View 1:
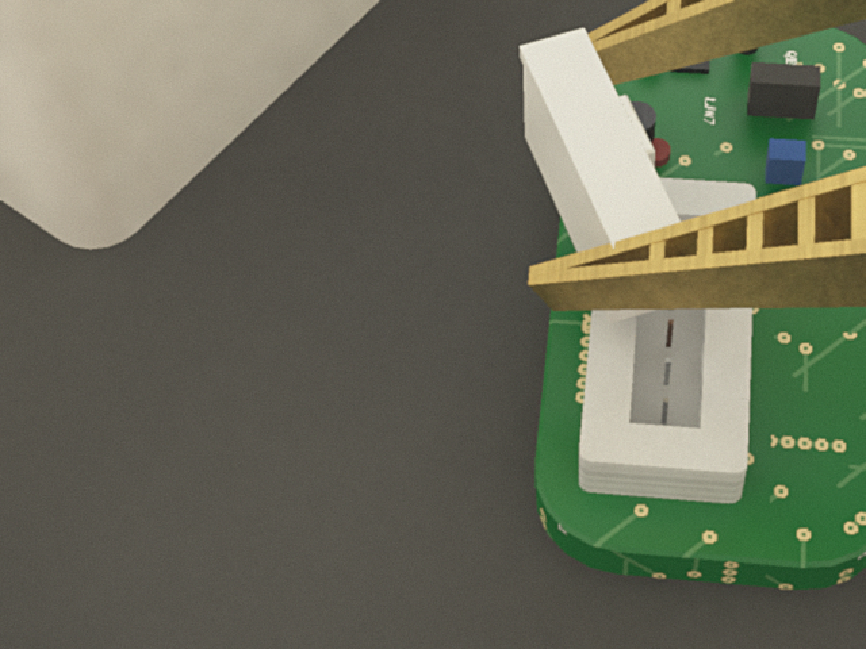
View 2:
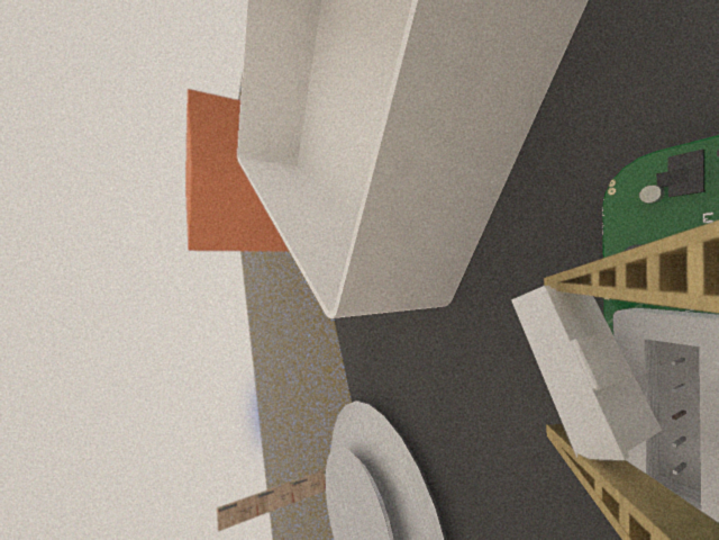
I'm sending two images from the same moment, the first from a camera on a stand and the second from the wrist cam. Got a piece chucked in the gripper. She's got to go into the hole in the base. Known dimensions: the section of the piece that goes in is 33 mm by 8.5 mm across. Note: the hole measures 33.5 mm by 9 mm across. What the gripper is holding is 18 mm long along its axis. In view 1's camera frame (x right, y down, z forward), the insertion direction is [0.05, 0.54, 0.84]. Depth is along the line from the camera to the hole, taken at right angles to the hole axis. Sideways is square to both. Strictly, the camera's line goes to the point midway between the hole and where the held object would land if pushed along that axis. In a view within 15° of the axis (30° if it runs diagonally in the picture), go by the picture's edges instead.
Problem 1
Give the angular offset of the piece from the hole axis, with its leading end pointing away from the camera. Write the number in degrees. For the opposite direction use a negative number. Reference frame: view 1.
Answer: 0
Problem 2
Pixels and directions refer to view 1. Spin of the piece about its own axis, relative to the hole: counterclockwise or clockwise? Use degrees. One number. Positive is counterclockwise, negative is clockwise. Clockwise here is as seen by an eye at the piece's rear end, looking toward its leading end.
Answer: 25
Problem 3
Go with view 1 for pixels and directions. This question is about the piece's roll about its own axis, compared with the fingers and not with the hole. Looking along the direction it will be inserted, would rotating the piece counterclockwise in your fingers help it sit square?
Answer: No
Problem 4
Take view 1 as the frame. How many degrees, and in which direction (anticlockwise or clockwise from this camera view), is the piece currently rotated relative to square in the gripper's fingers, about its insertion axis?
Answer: 25°, anticlockwise
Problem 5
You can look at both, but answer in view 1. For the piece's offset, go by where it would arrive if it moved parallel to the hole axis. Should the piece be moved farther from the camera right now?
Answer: No
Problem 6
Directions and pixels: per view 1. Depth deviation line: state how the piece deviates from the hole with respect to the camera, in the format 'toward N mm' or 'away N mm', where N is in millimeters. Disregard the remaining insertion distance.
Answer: away 12.1 mm
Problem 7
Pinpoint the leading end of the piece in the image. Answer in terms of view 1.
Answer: (595, 219)
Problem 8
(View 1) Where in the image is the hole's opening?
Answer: (671, 315)
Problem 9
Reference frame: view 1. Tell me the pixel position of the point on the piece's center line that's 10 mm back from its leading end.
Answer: (597, 173)
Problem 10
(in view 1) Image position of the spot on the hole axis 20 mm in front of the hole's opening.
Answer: (680, 226)
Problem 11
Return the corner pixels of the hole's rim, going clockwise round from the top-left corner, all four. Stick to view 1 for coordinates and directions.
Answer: (644, 211), (710, 216), (700, 428), (629, 422)
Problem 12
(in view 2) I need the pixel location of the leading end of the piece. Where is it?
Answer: (603, 356)
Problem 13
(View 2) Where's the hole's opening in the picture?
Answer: (671, 419)
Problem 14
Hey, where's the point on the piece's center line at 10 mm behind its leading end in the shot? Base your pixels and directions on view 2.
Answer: (581, 362)
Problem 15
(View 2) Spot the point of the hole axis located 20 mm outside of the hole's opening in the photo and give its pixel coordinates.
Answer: (628, 446)
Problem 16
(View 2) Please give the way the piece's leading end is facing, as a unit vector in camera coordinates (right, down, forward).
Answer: [0.87, -0.02, 0.49]
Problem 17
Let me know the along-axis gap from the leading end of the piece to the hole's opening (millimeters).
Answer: 4.1
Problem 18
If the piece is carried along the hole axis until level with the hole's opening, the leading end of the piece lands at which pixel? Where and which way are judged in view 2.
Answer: (611, 353)
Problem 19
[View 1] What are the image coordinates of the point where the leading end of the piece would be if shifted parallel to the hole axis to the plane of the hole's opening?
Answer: (594, 236)
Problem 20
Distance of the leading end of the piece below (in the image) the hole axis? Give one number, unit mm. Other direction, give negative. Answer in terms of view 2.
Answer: -16.2
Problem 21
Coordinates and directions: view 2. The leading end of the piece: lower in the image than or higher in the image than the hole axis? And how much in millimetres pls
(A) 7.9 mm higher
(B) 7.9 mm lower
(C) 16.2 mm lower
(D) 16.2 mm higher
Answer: D
